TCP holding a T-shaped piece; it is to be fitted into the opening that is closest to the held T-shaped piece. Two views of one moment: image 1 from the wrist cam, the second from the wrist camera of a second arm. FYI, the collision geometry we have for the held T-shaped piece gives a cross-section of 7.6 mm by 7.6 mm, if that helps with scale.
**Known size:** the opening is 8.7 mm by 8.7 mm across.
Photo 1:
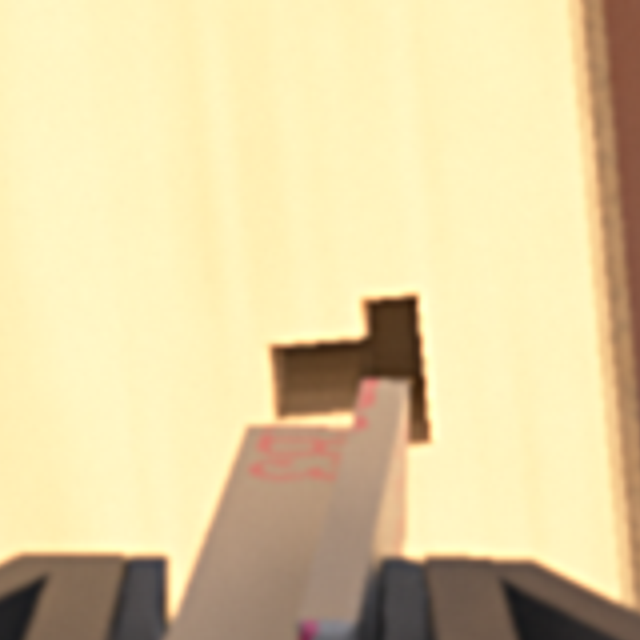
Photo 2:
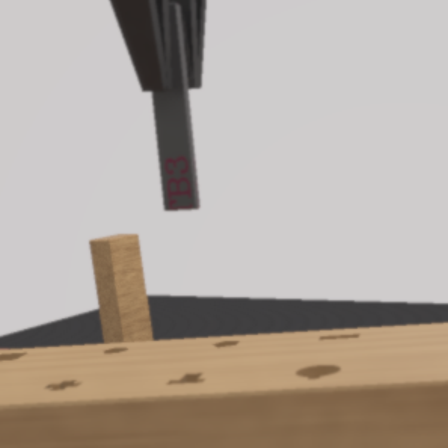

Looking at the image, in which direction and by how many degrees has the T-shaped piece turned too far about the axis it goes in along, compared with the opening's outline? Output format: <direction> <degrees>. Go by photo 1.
clockwise 6

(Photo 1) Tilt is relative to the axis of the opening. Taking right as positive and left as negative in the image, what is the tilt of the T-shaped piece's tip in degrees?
3°

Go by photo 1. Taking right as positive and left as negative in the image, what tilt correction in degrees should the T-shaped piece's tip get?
-3°

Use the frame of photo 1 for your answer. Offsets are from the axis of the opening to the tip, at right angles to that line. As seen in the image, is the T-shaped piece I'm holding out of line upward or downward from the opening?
upward

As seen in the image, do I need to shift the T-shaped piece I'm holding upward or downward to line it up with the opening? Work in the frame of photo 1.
downward

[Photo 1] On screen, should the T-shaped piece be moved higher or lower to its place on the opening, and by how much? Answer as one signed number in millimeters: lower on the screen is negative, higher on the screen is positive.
-4.5 mm
